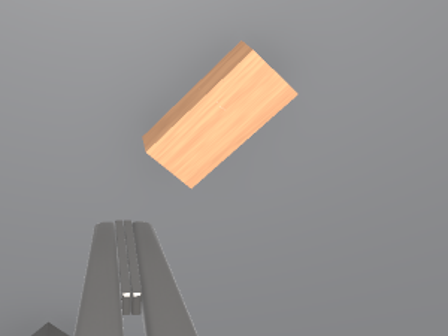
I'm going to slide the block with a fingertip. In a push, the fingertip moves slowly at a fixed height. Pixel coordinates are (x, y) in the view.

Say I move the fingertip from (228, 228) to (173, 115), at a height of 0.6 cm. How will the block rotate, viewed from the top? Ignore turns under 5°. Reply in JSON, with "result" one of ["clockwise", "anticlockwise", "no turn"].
{"result": "clockwise"}

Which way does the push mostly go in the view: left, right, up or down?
up
